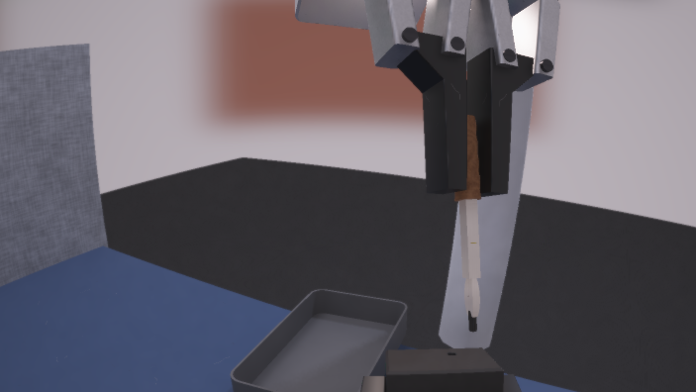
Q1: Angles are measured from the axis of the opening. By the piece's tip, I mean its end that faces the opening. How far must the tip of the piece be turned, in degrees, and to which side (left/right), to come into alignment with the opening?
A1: 2 degrees, left
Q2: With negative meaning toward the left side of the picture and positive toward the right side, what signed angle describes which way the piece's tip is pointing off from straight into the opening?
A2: +2°
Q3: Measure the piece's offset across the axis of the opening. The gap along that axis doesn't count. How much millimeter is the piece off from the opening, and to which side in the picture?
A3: 6 mm to the right
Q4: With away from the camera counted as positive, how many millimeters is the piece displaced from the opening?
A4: 22 mm
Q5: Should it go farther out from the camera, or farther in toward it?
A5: Farther in toward the camera, 22 mm.
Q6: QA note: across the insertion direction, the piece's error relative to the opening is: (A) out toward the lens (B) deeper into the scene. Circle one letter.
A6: B
